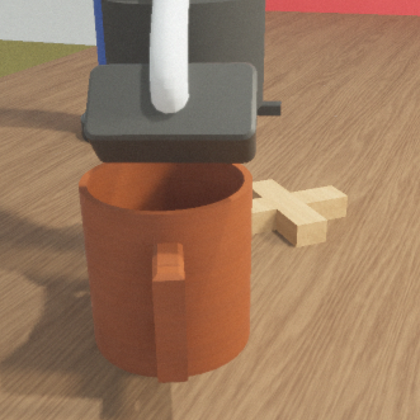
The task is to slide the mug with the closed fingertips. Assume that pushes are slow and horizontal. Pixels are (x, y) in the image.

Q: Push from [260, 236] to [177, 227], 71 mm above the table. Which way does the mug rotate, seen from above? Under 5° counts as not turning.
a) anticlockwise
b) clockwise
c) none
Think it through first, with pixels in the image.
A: In the image, it goes mostly left.
The center of mass is at [169, 276]. Projected to the push's height, it's at [166, 203].
The push's line passes below the center of mass.
Pushing left, below the center of mass, turns it clockwise.
Answer: b
